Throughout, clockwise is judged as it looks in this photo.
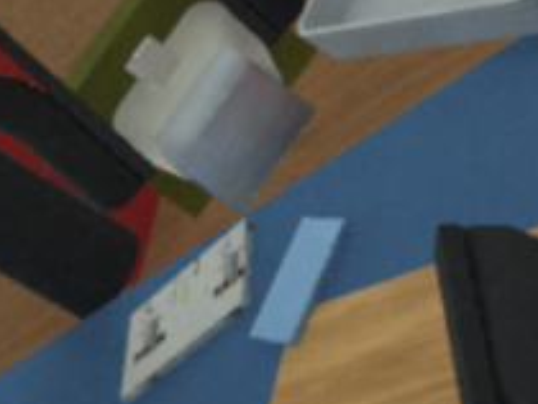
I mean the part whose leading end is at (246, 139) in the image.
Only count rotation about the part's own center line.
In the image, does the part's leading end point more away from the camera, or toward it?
toward
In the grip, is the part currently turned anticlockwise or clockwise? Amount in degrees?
anticlockwise, 7 degrees
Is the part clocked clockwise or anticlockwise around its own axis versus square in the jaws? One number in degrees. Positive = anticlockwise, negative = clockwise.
7
